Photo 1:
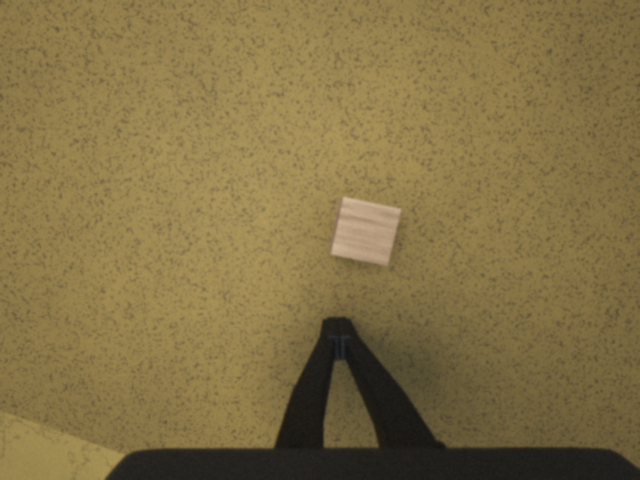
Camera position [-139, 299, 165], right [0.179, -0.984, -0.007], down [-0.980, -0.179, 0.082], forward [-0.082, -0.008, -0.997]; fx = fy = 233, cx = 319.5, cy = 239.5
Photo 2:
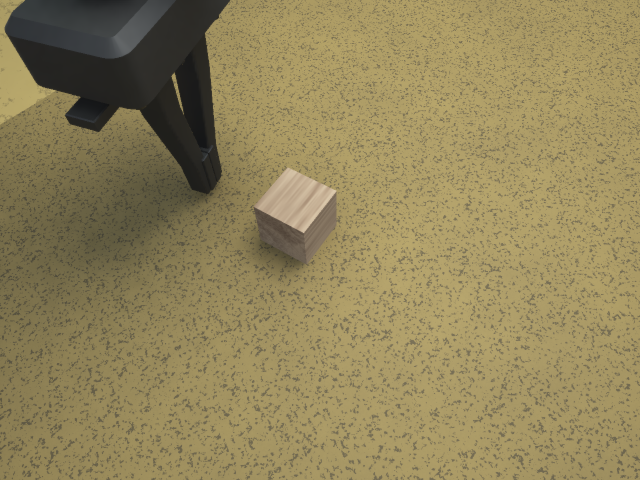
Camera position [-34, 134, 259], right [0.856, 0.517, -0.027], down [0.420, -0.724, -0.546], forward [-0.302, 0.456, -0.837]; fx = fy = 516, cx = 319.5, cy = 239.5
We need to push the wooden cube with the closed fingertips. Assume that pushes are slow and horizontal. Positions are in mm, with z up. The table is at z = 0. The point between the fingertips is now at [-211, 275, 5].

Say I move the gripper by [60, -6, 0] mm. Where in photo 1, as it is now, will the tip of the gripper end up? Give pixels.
[361, 246]

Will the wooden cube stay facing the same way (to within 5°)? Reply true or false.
false
